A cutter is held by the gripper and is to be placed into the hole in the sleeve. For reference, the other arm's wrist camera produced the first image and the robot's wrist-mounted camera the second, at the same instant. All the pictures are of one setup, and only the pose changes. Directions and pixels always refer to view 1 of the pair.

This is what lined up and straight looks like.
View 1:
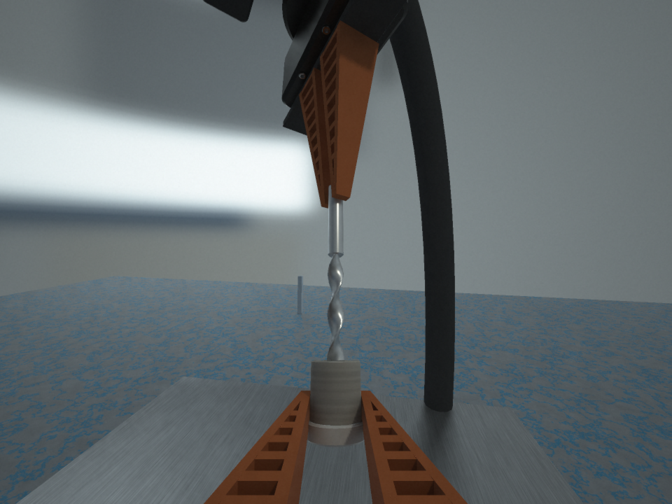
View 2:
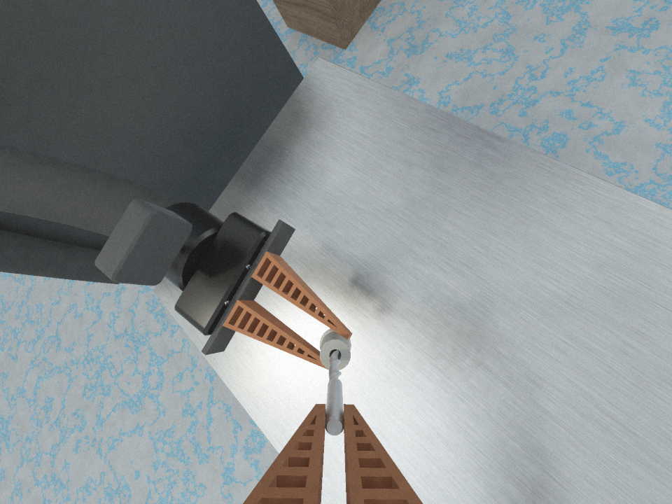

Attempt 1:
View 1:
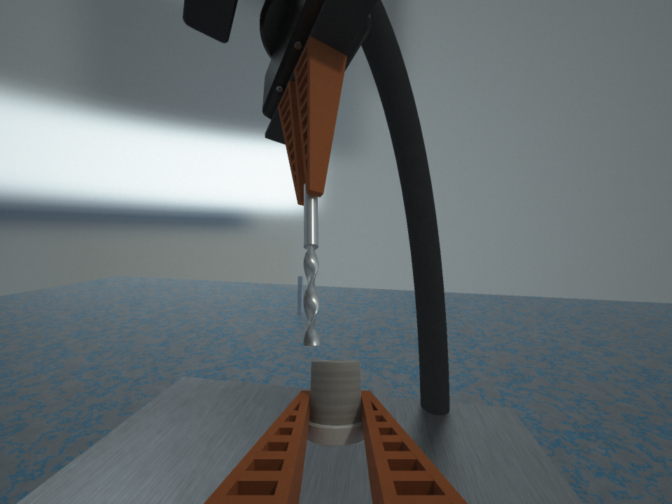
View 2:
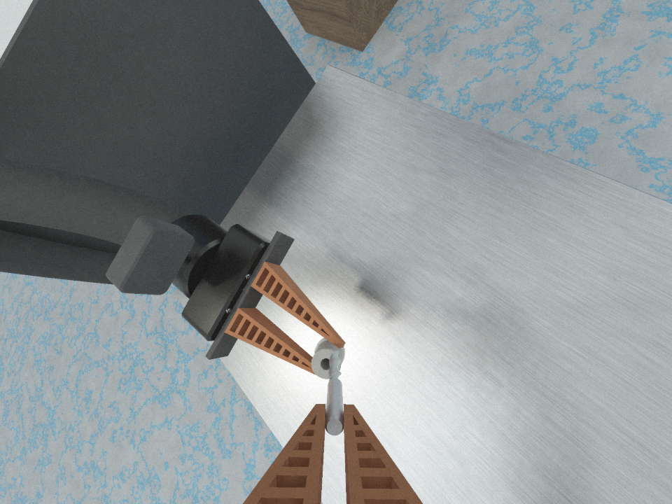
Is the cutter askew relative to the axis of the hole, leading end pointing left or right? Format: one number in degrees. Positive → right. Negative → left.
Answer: 2
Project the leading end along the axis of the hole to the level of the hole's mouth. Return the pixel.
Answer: (311, 360)
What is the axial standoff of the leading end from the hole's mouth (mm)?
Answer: 6.3 mm

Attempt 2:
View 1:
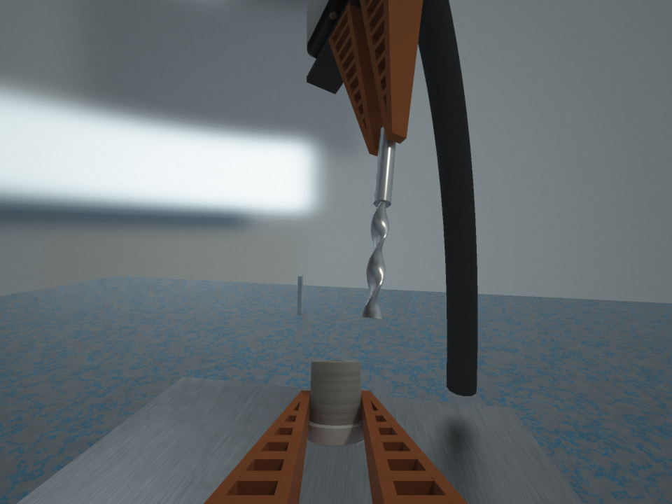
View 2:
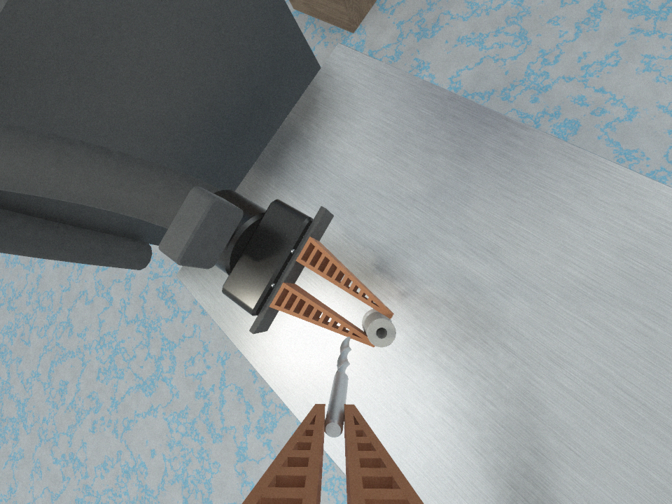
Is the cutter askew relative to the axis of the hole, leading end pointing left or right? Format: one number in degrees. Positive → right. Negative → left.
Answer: -7
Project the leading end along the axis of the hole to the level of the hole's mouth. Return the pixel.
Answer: (373, 362)
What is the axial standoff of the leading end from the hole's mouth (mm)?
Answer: 16.1 mm

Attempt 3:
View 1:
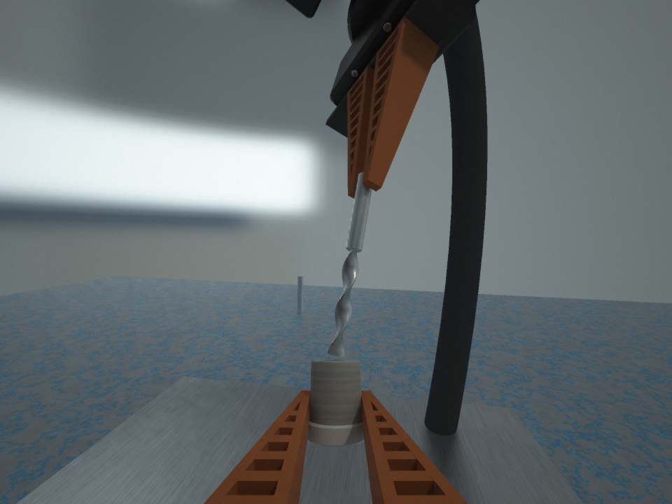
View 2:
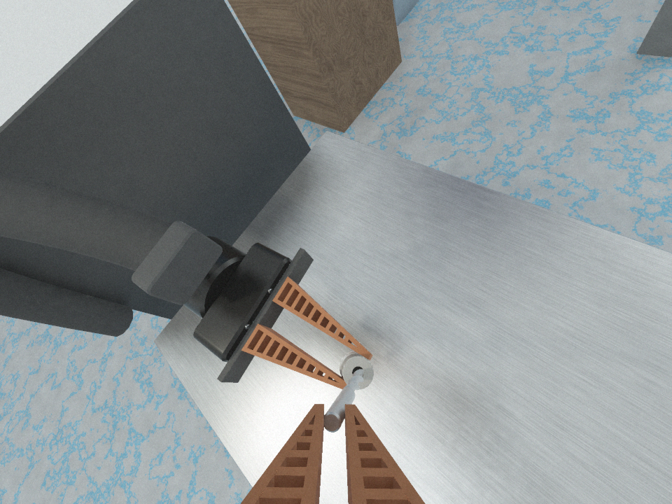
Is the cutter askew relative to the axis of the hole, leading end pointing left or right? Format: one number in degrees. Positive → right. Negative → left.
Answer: -10
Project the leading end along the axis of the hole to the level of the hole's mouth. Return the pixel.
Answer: (335, 360)
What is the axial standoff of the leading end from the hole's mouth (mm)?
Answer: 2.2 mm

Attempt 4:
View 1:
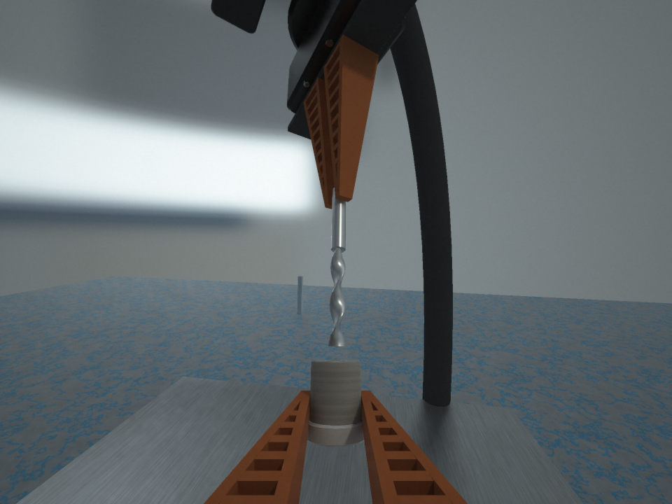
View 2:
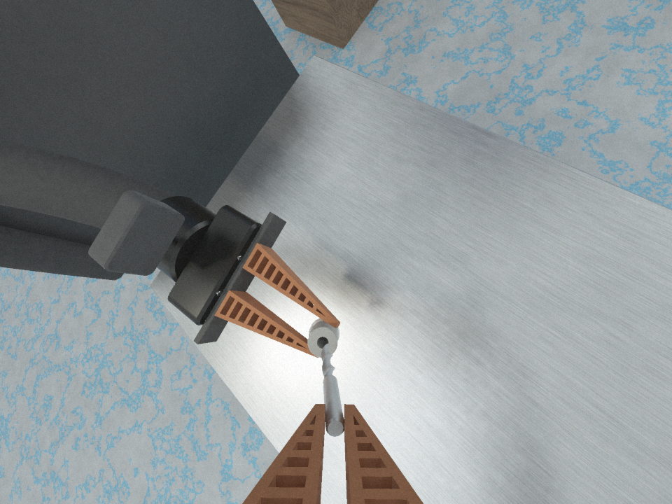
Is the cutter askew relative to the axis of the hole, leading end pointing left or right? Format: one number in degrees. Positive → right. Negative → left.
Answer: -1
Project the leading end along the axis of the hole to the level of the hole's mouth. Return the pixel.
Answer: (336, 360)
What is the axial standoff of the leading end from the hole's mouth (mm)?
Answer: 5.9 mm

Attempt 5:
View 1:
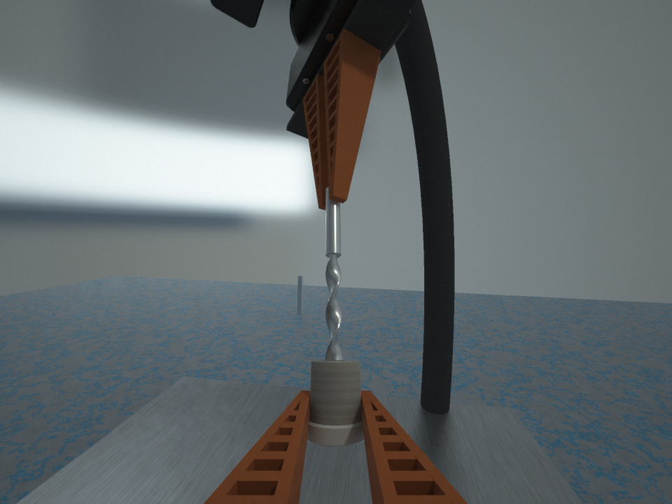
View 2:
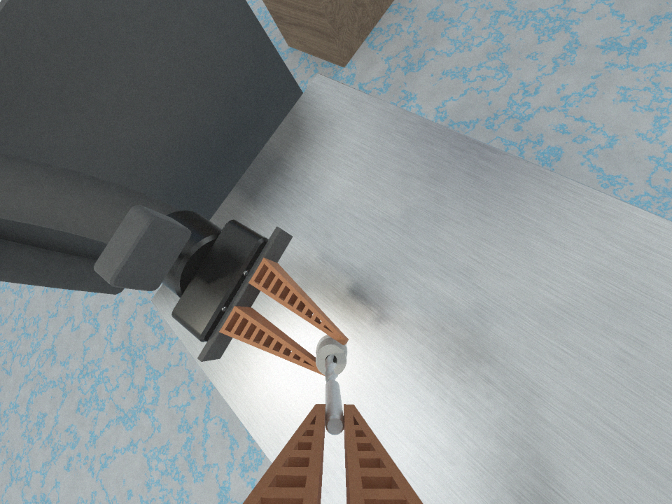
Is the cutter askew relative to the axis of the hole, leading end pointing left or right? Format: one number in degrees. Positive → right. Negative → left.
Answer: 1
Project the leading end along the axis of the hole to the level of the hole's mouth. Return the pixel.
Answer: (334, 360)
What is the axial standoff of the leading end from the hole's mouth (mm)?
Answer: 0.2 mm
